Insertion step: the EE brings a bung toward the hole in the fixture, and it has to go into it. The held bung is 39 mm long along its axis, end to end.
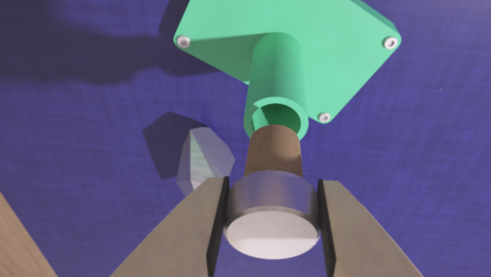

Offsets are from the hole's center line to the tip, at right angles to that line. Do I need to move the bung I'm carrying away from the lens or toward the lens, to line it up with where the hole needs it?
I need to move it away from the lens.
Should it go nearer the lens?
No
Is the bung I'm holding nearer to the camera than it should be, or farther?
It's nearer than it should be.
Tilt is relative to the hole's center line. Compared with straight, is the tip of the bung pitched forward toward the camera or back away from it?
The tip is pitched forward toward the camera.
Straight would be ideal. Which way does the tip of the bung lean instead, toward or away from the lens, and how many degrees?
Toward the lens, 3°
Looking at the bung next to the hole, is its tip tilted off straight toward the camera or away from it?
Its tip is tilted off toward the camera.
